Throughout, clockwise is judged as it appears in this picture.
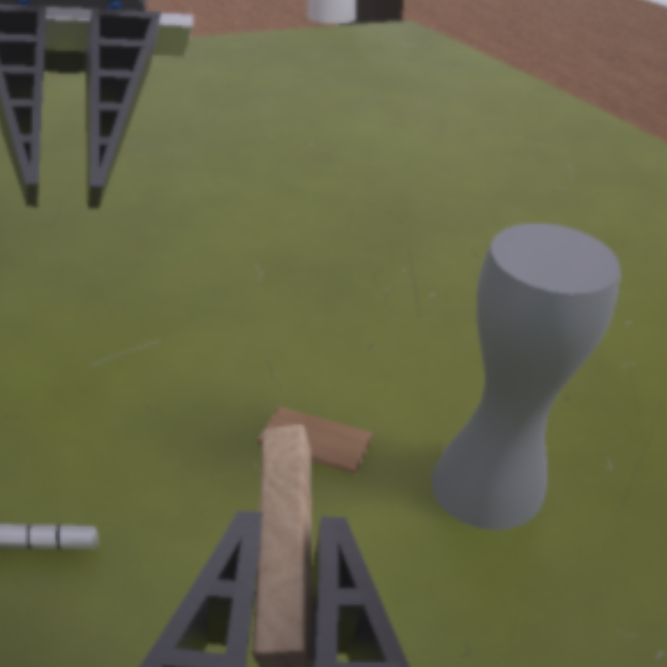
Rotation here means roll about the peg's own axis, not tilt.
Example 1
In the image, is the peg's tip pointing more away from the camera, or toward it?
Away

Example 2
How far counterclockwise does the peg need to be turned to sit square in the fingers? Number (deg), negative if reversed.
-15

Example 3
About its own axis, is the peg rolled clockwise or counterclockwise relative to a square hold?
Counterclockwise
